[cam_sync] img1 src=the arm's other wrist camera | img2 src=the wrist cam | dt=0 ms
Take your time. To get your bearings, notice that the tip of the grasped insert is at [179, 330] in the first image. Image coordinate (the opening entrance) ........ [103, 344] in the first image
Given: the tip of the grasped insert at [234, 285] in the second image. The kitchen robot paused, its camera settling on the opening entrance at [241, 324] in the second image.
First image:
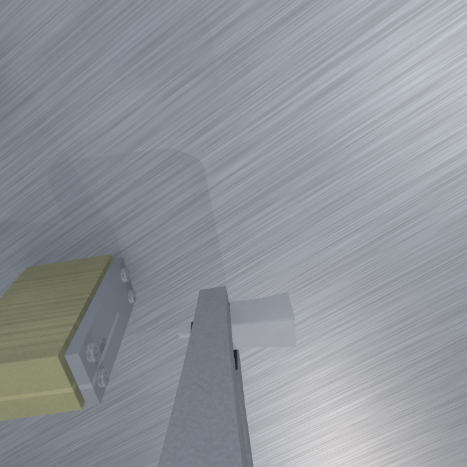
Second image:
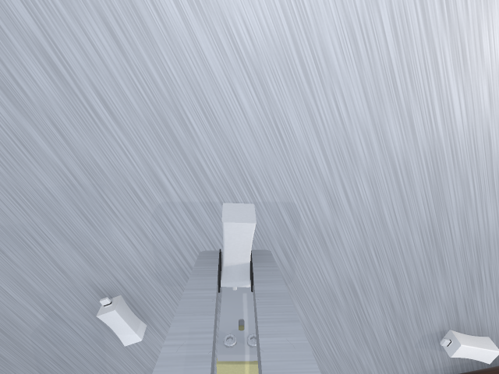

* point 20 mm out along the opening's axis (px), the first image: [167, 335]
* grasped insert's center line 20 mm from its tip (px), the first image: [247, 323]
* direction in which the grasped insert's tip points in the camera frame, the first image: [-0.99, 0.11, 0.02]
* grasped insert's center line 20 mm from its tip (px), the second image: [237, 243]
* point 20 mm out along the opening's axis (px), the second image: [241, 290]
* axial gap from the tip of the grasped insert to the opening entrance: 2.45 cm
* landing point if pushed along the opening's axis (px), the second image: [234, 328]
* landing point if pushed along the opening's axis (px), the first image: [98, 342]
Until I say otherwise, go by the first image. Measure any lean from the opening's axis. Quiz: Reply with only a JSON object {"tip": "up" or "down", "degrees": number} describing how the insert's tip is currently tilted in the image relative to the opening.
{"tip": "up", "degrees": 2}
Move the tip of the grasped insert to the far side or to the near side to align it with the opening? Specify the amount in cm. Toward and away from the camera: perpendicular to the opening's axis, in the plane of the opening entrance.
0.32 cm to the far side
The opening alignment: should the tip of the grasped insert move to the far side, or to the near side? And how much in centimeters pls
0.32 cm to the far side
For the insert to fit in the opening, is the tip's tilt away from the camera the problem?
No
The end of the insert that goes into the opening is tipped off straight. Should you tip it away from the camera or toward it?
away
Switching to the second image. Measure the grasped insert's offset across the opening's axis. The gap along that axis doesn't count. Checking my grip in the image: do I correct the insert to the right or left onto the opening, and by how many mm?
Right, 2.7 mm
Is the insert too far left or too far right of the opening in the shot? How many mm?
Left, 2.7 mm
